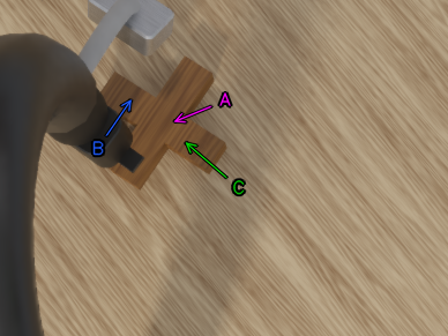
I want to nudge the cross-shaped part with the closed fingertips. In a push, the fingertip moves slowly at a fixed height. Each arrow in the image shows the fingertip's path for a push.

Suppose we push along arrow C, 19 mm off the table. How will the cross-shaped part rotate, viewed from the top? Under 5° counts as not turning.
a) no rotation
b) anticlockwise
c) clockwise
a
